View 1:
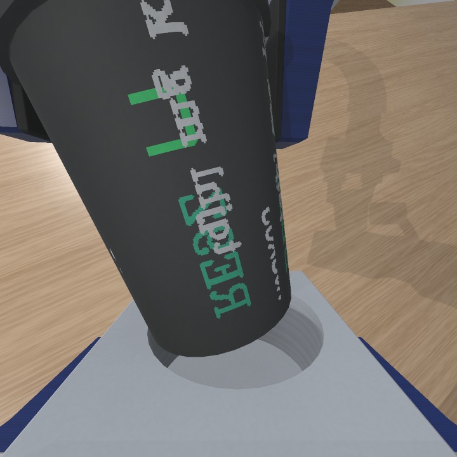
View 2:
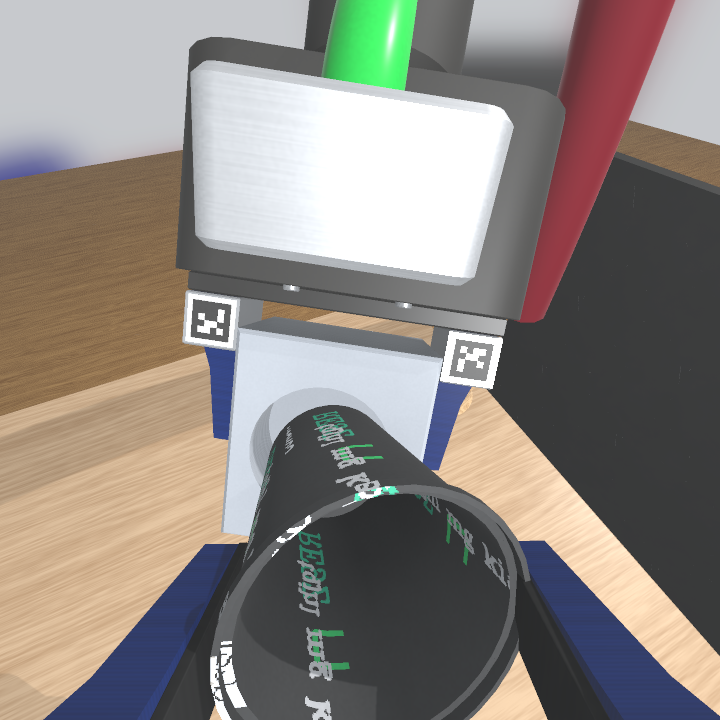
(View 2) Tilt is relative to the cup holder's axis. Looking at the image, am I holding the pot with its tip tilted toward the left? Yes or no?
Yes

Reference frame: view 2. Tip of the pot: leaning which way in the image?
Left

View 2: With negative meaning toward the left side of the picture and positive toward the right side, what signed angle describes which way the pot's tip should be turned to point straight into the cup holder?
+14°

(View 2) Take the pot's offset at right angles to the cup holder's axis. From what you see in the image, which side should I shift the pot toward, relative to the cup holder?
The left

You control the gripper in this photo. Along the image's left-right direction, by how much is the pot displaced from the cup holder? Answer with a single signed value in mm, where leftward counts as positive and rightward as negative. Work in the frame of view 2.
-3.6 mm

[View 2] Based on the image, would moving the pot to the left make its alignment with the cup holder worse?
No

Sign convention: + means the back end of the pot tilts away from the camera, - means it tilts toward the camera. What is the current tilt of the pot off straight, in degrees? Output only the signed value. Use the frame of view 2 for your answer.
-5

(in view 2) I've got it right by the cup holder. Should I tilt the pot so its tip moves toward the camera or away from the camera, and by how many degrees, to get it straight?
Tip toward the camera, 5°

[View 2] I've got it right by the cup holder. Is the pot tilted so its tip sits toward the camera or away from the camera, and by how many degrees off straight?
Tip away from the camera, 5°

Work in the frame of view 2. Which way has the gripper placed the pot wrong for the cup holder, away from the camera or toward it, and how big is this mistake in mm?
Toward the camera, 1.1 mm.

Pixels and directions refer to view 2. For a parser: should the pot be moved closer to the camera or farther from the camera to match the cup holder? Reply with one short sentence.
It should be moved farther from the camera.
